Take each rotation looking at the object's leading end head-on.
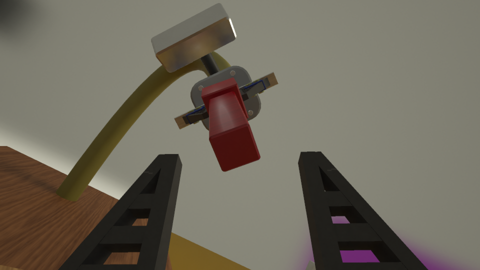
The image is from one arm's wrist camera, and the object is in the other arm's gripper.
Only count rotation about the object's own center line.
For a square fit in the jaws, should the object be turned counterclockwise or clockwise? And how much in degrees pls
Counterclockwise, 5°
